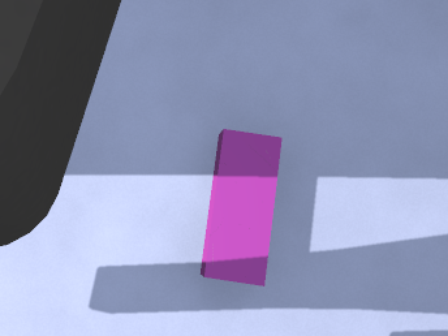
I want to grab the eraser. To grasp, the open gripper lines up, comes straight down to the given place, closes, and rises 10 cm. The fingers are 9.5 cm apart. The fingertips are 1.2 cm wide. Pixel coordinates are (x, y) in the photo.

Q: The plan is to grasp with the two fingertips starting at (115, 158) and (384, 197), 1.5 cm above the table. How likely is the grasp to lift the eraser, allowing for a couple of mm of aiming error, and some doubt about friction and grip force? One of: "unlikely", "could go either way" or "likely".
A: unlikely
